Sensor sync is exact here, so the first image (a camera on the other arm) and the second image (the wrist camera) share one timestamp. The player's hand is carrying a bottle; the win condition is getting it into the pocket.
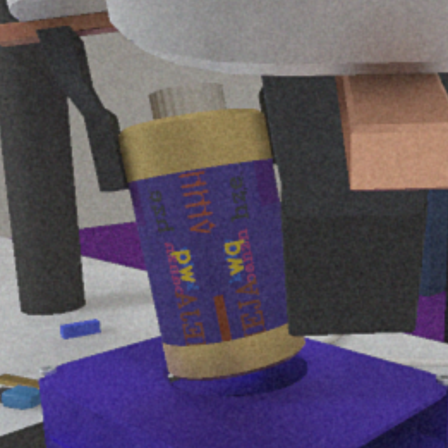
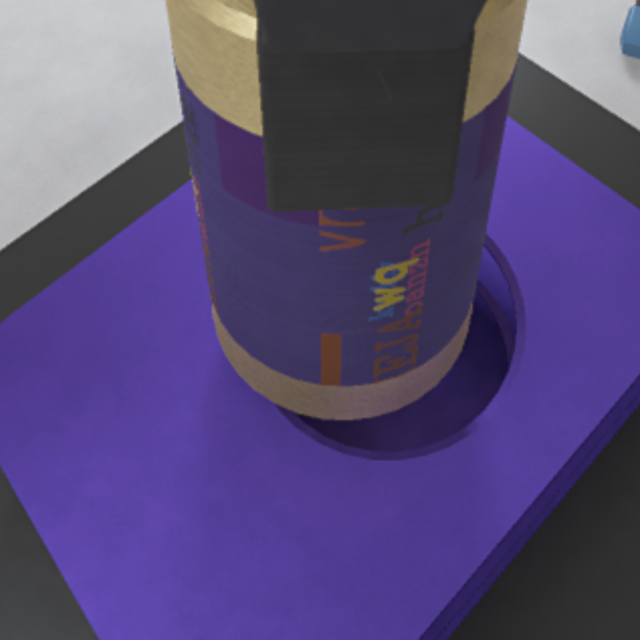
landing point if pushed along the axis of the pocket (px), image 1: [239, 374]
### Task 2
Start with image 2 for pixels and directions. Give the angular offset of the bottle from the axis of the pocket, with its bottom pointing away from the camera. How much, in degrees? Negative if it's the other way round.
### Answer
-8
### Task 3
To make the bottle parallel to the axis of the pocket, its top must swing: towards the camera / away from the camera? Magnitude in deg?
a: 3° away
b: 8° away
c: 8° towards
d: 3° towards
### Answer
c
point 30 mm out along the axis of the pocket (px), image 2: [378, 248]
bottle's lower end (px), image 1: [238, 358]
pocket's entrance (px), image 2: [384, 311]
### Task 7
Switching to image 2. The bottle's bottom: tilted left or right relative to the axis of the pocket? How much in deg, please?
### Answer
6° left
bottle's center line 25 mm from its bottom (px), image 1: [227, 301]
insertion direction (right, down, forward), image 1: [0.00, 0.97, 0.23]
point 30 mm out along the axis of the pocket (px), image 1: [236, 300]
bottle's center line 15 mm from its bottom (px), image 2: [341, 259]
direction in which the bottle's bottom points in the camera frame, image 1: [0.17, 0.97, 0.16]
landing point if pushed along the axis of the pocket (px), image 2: [343, 313]
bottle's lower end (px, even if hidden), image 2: [341, 299]
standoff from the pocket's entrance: 7.4 mm
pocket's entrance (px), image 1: [239, 366]
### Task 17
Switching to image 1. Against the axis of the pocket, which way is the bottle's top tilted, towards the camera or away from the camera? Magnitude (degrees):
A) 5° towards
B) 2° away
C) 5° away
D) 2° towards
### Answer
C
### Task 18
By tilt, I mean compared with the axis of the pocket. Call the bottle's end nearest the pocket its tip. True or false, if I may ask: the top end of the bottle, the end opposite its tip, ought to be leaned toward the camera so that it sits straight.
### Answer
True
